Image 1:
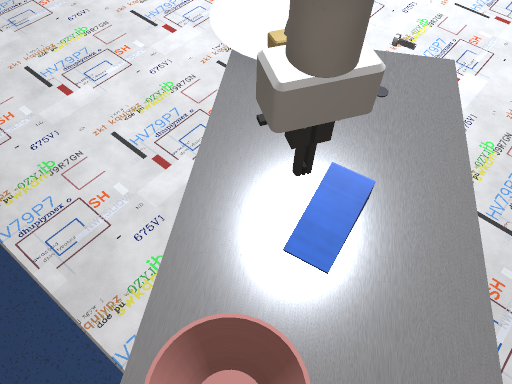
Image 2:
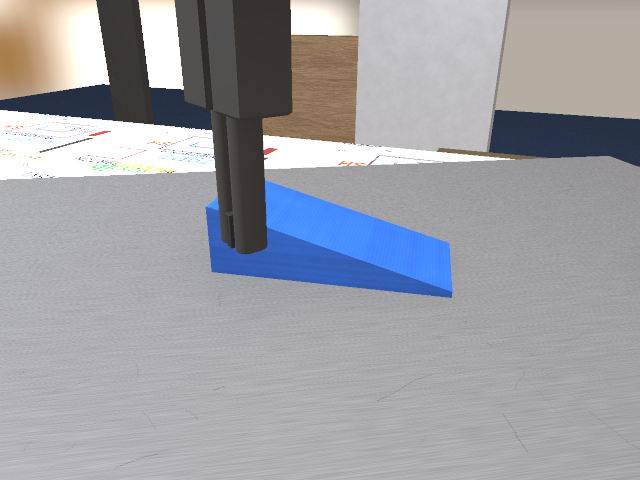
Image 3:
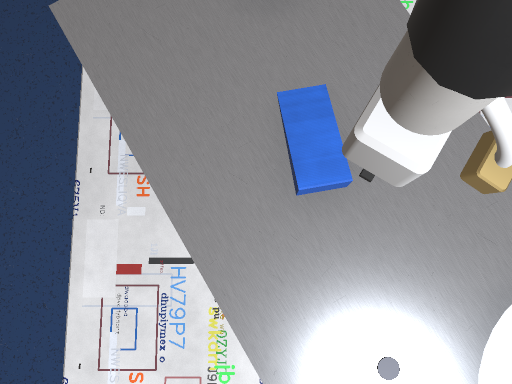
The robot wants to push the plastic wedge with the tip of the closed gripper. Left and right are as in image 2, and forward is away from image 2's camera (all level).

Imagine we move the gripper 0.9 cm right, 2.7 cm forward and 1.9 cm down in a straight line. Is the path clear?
No.
